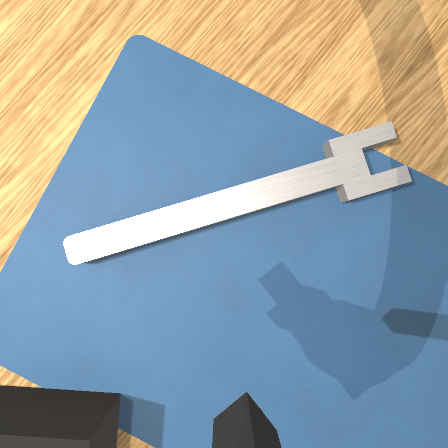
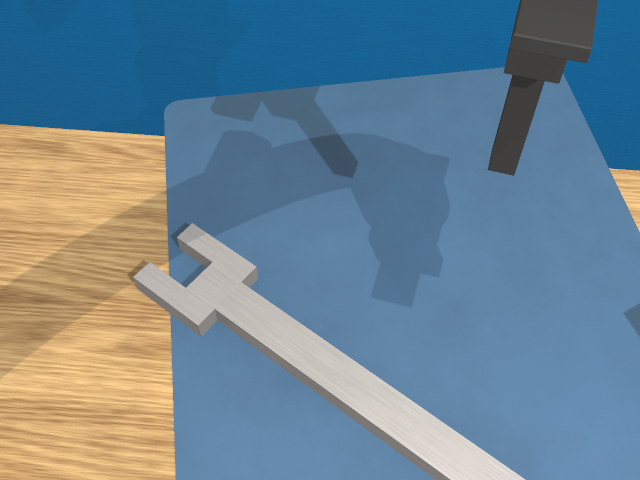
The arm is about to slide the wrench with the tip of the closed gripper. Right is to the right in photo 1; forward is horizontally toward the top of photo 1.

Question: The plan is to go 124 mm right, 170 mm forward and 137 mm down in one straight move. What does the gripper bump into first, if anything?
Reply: Nothing
